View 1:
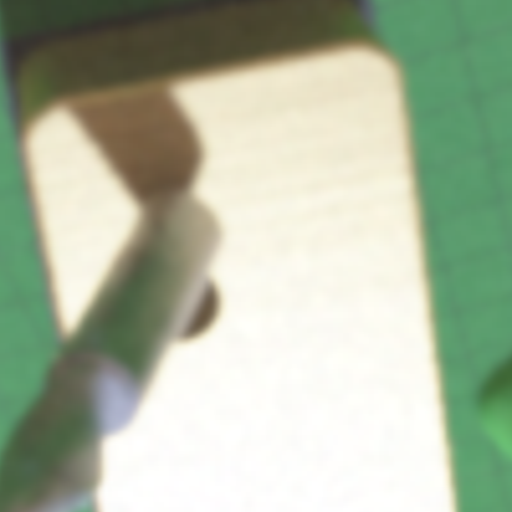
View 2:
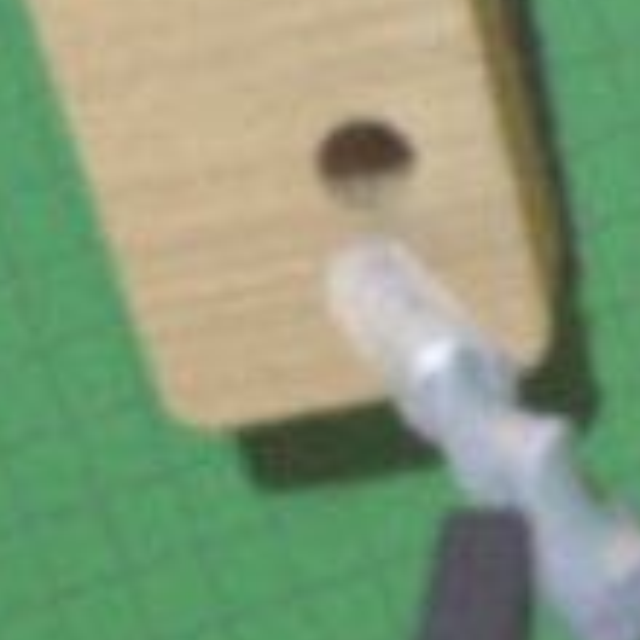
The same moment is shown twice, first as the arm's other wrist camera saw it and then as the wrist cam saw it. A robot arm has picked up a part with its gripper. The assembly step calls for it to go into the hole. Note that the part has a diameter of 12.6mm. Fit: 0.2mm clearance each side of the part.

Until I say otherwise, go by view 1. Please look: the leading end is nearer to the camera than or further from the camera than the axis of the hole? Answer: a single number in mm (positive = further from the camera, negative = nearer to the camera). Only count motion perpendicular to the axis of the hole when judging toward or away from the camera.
-14
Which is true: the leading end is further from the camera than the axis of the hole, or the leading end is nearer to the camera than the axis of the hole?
Nearer
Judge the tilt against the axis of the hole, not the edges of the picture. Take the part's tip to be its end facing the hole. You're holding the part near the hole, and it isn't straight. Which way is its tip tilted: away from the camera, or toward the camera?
toward
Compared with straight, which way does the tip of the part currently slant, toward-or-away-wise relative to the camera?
Toward the camera
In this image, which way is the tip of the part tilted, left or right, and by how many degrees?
Right, 21 degrees
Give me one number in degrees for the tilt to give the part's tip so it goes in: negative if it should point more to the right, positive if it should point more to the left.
+21°
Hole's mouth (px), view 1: (179, 304)
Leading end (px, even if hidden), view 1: (182, 227)
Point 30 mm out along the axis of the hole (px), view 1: (202, 394)
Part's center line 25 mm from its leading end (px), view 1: (133, 318)
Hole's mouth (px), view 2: (366, 166)
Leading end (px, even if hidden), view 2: (372, 286)
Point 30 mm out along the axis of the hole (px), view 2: (334, 264)
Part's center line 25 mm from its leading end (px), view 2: (420, 342)
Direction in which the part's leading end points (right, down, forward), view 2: [-0.34, -0.23, 0.91]
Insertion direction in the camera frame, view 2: [0.00, -0.40, 0.92]
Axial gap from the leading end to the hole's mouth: 6 mm
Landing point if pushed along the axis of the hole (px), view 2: (377, 267)
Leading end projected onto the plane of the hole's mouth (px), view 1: (178, 213)
